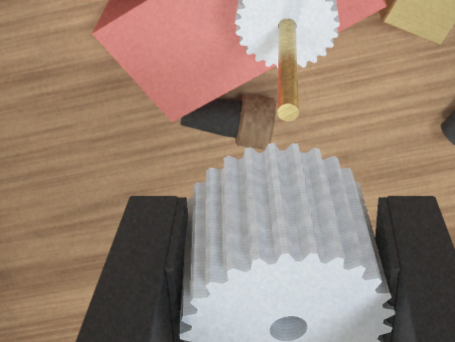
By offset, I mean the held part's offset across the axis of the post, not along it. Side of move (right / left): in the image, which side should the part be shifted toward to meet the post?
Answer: Right

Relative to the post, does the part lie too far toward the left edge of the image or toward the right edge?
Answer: It lies too far toward the left edge.

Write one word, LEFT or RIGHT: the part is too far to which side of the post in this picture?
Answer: LEFT

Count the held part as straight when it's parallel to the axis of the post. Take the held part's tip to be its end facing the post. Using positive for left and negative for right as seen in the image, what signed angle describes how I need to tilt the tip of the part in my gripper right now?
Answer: -5.7°

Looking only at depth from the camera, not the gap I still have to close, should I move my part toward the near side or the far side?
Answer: Toward the far side.
